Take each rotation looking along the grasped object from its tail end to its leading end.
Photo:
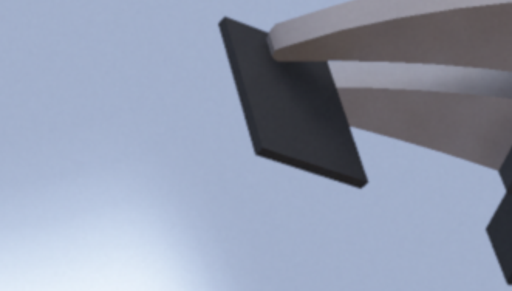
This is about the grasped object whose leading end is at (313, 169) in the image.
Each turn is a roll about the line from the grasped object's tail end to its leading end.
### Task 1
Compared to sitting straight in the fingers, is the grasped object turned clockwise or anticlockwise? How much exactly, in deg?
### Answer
Anticlockwise, 25°

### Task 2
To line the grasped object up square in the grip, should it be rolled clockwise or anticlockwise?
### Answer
Clockwise
